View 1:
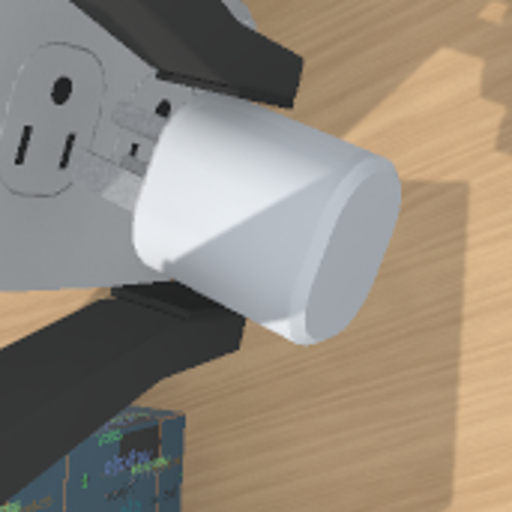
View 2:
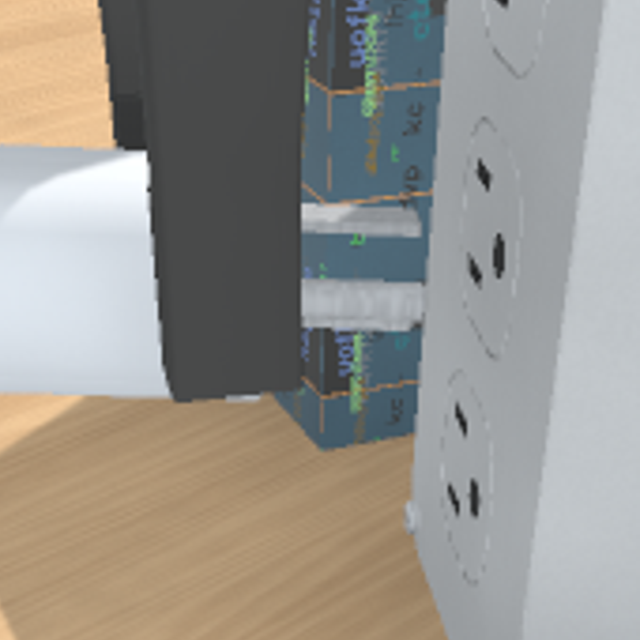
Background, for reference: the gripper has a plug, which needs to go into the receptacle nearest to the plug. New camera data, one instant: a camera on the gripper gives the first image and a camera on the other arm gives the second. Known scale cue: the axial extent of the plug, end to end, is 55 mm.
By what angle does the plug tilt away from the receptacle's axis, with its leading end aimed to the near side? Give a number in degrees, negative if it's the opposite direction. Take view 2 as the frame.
3
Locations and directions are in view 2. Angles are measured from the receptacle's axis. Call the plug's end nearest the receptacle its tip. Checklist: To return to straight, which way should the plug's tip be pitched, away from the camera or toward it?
The tip should be pitched 3° away from the camera.
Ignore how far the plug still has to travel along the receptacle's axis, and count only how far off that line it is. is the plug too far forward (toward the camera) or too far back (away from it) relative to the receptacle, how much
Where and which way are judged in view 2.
too far back, 2.9 mm
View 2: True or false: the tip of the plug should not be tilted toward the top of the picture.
False
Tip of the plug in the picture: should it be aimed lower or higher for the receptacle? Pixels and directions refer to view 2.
higher
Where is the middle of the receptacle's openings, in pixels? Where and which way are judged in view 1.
(53, 121)
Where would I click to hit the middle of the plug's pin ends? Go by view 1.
(107, 140)
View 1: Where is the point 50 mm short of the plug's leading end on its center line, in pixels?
(329, 244)
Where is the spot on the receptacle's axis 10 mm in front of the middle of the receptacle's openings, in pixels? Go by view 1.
(95, 136)
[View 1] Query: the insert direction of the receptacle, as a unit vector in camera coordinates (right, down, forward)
[-0.85, -0.31, 0.42]
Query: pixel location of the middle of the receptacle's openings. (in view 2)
(488, 238)
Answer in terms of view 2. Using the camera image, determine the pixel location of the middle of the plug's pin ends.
(419, 285)
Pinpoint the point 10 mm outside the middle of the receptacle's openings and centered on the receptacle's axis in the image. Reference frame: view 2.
(410, 241)
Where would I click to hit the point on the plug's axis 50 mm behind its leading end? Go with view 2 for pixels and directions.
(23, 269)
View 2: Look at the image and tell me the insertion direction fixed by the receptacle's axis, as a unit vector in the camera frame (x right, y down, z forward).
[0.99, -0.06, 0.11]
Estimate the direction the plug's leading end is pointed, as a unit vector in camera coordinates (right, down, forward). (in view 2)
[1.00, 0.02, 0.08]
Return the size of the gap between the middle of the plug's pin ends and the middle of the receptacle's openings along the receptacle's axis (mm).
8.3 mm
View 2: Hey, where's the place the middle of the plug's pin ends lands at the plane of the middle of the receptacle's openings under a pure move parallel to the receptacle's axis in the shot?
(482, 283)
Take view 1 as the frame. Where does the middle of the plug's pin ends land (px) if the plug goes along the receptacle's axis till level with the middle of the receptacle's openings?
(72, 128)
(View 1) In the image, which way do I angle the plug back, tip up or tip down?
Tip down
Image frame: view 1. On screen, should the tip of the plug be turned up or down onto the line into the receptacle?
down
